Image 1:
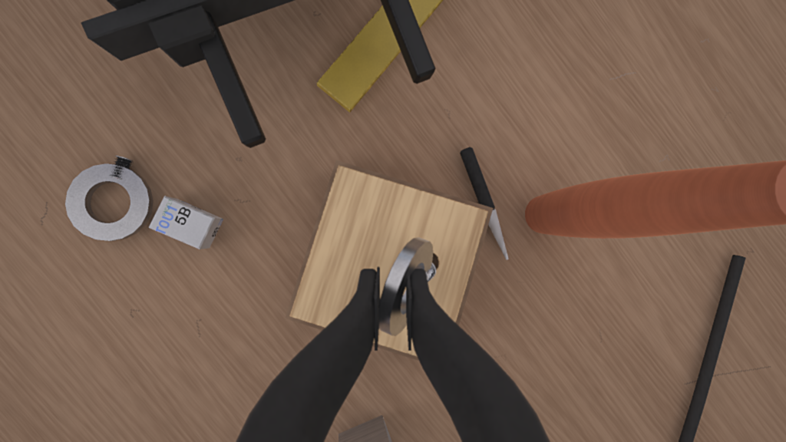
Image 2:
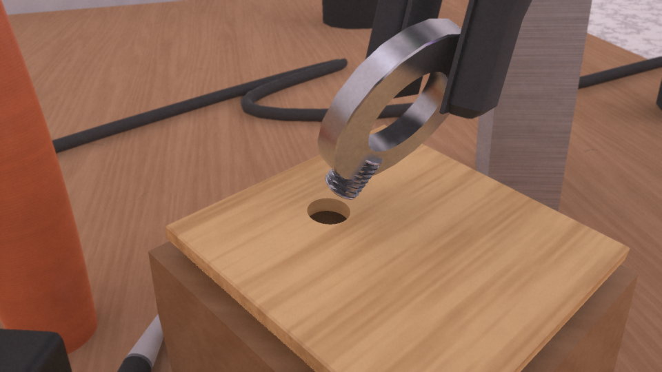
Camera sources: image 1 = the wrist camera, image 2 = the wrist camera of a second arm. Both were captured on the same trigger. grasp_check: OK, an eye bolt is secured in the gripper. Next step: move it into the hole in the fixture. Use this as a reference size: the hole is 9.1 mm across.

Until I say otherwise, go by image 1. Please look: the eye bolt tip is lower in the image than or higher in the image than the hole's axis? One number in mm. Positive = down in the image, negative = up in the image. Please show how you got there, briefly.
Tip at (427, 269), hole at (428, 262)
Gap along the axis ≈ 4.7 mm
Pushed straight in, it lands at (426, 269)
Its miss has a component of 6.9 px down in the image
Scale that way ≈ 2.42 px/mm
Offset = 6.9 / 2.42 = 2.9 mm
Answer: 2.9

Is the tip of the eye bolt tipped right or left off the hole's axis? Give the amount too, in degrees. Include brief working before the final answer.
Tip at (427, 269)
30 mm back along its center line: (398, 293)
If it were straight, that would be at (434, 273)
The difference has a component of 36.0 px left
At about 2.98 px/mm, that's 36.0 / 2.98 = 12.1 mm
Its rear end leans asin(12.1 / 30) = 24° that way, so its tip points right
Answer: Right, 24°

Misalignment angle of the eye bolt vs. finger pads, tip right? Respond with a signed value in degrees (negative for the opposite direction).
24

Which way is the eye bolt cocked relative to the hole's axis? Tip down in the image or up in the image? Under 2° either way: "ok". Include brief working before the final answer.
Tip at (427, 269)
30 mm back along its center line: (398, 293)
If it were straight, that would be at (434, 273)
The difference has a component of 20.4 px down in the image
At about 3.0 px/mm, that's 20.4 / 3.0 = 6.8 mm
Its rear end leans asin(6.8 / 30) = 13° that way, so its tip points up in the image
Answer: Up
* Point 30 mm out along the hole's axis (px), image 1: (435, 264)
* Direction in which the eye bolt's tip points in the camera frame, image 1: [0.40, -0.16, 0.90]
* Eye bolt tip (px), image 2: (340, 187)
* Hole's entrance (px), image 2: (328, 210)
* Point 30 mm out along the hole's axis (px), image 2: (337, 78)
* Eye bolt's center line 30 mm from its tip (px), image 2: (425, 70)
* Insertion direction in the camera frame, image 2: [-0.05, 0.82, 0.57]
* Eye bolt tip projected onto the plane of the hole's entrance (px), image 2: (339, 205)
